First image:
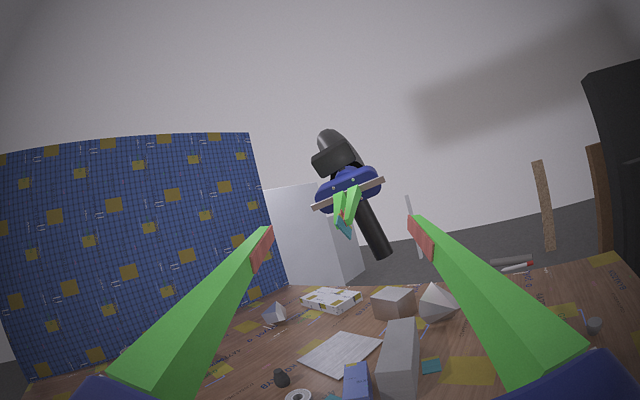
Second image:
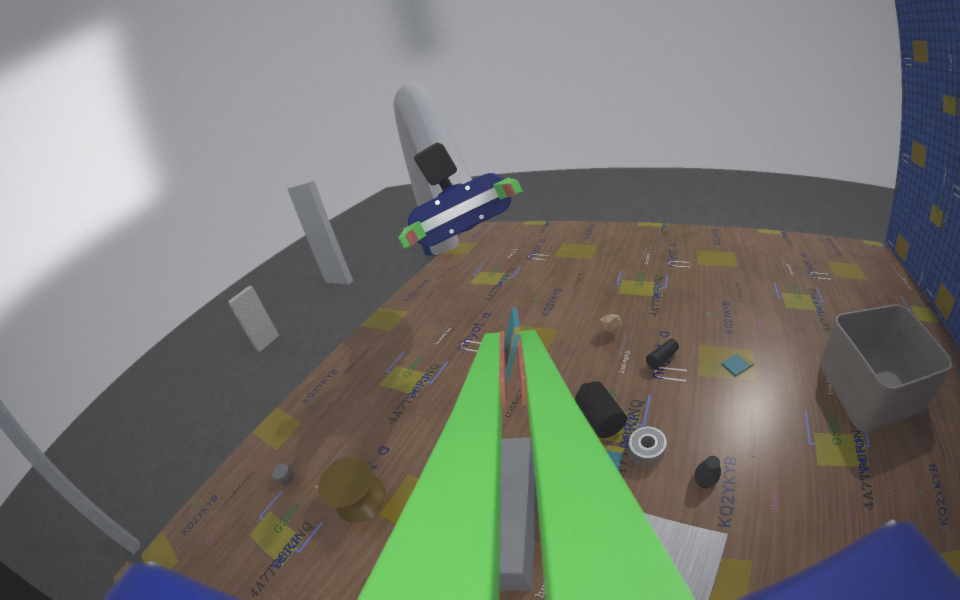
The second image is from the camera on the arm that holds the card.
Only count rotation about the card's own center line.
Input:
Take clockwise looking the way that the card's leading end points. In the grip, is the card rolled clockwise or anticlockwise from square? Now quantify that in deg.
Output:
Clockwise, 16 degrees
